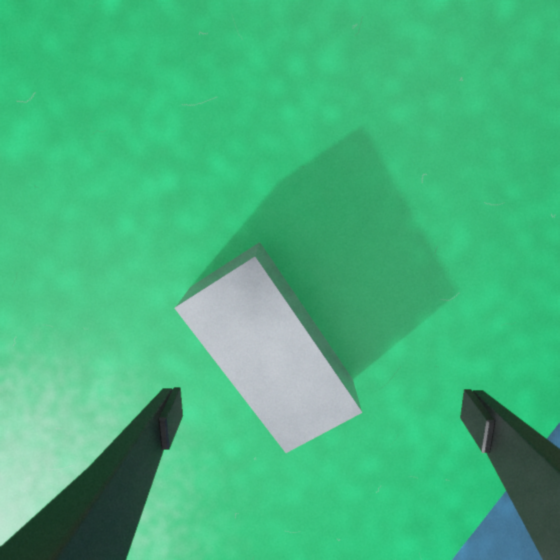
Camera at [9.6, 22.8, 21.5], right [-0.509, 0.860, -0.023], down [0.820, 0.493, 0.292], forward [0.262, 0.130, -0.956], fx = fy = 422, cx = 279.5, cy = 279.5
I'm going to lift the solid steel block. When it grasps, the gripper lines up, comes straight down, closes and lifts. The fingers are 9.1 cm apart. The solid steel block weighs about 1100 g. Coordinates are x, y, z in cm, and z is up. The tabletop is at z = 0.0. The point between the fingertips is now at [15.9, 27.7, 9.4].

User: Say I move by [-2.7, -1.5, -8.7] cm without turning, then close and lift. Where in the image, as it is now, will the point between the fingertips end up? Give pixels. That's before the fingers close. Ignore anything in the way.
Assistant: [311, 250]

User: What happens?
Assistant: A finger catches its edge, and pushes it aside.
